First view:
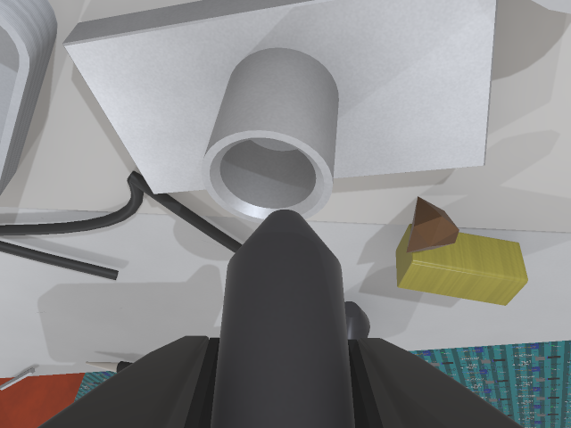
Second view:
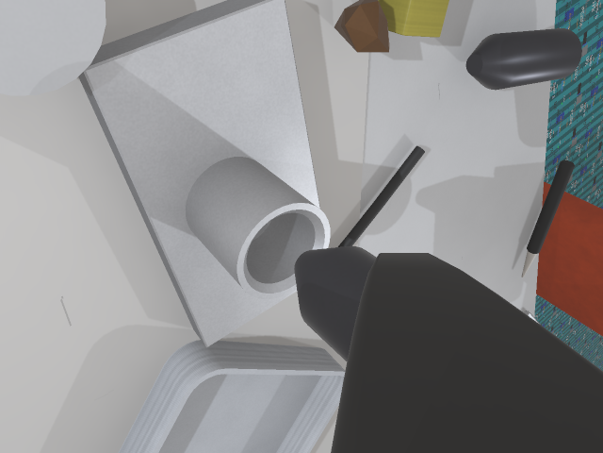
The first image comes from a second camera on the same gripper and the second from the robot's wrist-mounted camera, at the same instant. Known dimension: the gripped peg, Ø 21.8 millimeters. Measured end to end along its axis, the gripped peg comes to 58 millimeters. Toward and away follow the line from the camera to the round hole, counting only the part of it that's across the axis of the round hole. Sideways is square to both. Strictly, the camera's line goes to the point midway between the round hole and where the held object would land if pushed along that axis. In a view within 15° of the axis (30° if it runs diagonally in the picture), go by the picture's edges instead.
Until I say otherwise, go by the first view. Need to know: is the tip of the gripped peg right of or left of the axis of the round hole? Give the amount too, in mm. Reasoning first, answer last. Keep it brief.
Tip at [284, 222], round hole at [266, 182]
Gap along the axis ≈ 13.7 mm
Pushed straight in, it lands at [291, 176]
Its miss has a component of 23.7 px right
Scale that way ≈ 4.39 px/mm
Offset = 23.7 / 4.39 = 5.4 mm
Answer: right, 5.4 mm

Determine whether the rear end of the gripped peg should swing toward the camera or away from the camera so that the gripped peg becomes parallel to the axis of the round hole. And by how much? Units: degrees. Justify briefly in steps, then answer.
If it were straight, the gripped peg would be seen about 50° from end-on
It's seen about 49° from end-on
Its rear end leans 50 - 49 = 1° toward the camera, so its tip points away from the camera
Answer: away, 1°

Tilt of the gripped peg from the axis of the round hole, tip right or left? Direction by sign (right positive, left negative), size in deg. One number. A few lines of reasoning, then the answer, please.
Tip at [284, 222]
30 mm back along its center line: [283, 356]
If it were straight, that would be at [264, 357]
The difference has a component of 18.2 px right
At about 5.94 px/mm, that's 18.2 / 5.94 = 3.1 mm
Its rear end leans asin(3.1 / 30) = 6° that way, so its tip points left
Answer: -6

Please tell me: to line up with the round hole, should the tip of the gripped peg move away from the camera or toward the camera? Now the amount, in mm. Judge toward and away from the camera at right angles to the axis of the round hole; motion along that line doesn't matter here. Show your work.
The first view: tip at [284, 222], round hole at [266, 182]
The second view: tip at [307, 264], round hole at [286, 252]
Let g be the gap along the axis, d the offset away from the first view's camera, and s the offset to the right in the first view
s ≈ 5.4 mm
In the first view it looks 7.5 mm out along the axis: 0.72 g + 0.69 d - 0.02 s = 7.5
In the second view it looks -1.5 mm across the axis (down is positive): -0.71 d - 0.71 s = -1.5
Solving: g = 13.7 mm, d = -3.3 mm
Answer: away, 3.3 mm
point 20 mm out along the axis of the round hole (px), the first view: [253, 251]
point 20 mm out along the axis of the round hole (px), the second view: [329, 292]
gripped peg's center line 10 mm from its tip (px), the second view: [331, 283]
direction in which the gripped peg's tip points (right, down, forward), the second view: [-0.55, -0.38, 0.74]
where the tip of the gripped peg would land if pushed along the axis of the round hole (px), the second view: [278, 238]

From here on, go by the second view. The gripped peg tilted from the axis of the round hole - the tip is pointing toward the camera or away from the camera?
away

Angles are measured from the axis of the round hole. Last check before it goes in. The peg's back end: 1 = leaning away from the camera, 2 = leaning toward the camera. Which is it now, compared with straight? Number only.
2
